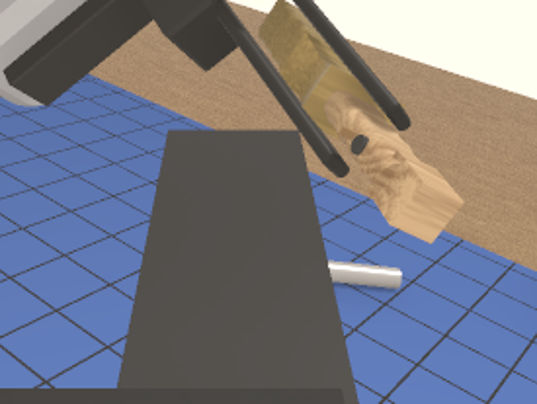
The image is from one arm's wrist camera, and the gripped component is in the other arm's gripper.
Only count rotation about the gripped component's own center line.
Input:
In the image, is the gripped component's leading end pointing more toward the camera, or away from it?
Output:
Toward
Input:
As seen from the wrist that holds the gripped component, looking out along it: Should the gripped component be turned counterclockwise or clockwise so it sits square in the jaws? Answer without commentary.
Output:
Counterclockwise
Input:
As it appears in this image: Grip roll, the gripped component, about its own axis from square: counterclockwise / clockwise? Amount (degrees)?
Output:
20° counterclockwise
